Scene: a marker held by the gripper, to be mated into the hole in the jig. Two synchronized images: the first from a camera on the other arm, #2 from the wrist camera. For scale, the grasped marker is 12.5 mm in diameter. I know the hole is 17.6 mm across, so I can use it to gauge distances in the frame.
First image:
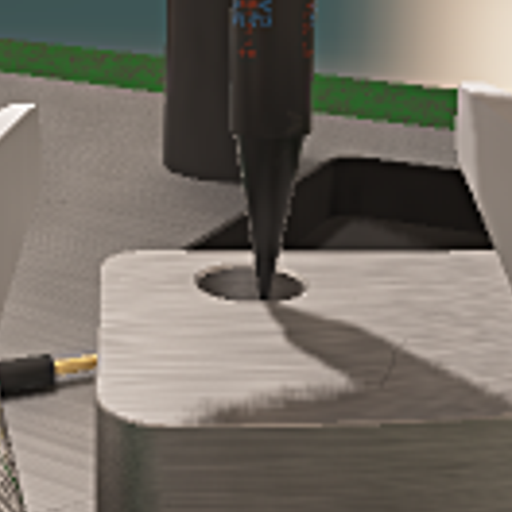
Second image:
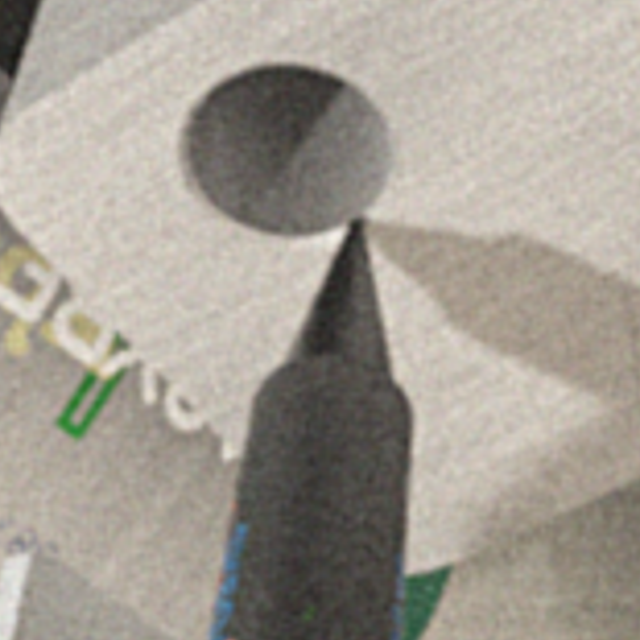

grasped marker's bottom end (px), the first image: [264, 299]
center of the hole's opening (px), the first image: [251, 281]
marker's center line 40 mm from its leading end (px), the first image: [272, 44]
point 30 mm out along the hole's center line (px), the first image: [260, 102]
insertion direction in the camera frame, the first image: [-0.05, 0.99, 0.14]
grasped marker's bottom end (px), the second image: [356, 223]
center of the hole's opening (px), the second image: [289, 158]
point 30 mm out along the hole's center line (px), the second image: [266, 388]
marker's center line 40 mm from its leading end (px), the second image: [317, 540]
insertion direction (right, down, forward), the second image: [-0.03, -0.64, 0.77]
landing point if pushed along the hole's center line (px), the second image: [356, 222]
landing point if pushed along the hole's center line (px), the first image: [264, 300]
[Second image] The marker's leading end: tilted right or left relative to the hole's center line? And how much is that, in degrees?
right, 2.5°
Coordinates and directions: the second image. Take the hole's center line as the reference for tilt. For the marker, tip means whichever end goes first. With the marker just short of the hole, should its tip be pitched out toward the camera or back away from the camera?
Out toward the camera
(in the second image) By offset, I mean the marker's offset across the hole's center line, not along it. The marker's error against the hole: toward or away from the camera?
Away
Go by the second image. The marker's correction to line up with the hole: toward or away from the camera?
Toward
